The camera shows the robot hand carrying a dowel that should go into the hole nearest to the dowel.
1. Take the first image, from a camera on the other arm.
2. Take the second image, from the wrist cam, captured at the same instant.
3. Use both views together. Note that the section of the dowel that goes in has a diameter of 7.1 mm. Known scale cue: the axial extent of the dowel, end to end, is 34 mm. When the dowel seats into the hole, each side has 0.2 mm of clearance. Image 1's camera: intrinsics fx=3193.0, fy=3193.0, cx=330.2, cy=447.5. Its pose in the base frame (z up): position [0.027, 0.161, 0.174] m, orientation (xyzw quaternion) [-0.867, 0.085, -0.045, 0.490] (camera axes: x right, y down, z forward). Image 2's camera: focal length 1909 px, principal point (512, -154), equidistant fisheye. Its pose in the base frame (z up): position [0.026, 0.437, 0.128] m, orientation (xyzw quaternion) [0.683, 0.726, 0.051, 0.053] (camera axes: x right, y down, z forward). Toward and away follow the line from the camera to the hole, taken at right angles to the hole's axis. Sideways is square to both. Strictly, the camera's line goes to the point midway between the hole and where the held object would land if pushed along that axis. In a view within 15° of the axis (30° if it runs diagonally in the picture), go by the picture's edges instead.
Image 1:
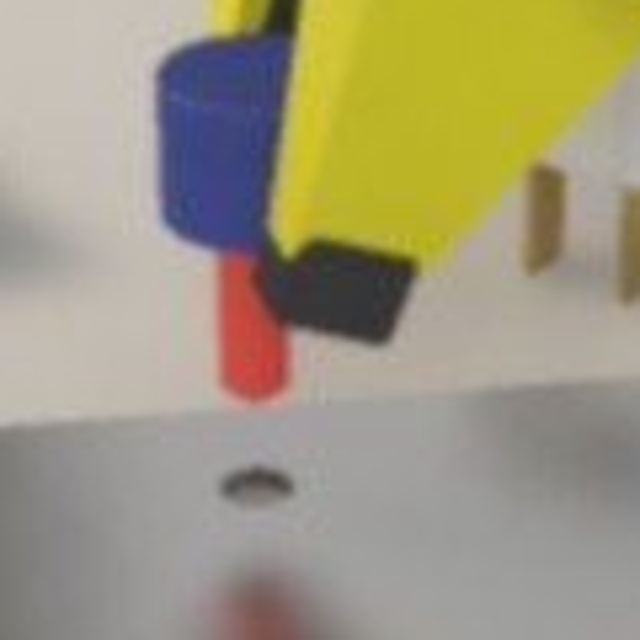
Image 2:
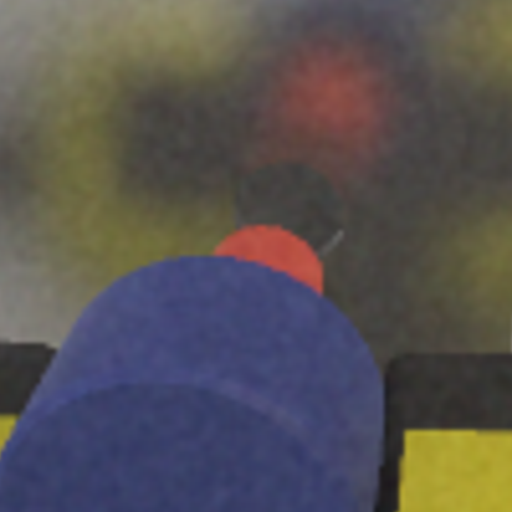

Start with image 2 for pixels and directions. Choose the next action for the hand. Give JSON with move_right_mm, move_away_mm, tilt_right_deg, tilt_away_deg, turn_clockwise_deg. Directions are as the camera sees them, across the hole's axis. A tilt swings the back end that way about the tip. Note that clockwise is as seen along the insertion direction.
{"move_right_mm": 0.0, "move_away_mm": 0.0, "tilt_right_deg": 0, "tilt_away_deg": 0, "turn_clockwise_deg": 0}
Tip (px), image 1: (255, 389)
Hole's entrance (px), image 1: (257, 487)
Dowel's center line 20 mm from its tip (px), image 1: (251, 203)
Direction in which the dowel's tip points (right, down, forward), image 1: [0.01, 0.86, 0.52]
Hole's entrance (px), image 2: (288, 214)
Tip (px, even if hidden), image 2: (267, 275)
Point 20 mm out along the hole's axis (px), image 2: (246, 332)
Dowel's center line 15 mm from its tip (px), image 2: (231, 376)
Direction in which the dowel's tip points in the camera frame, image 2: [0.01, -0.15, 0.99]
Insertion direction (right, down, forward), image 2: [0.01, -0.15, 0.99]
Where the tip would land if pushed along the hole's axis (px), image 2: (289, 214)
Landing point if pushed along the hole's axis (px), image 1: (257, 487)
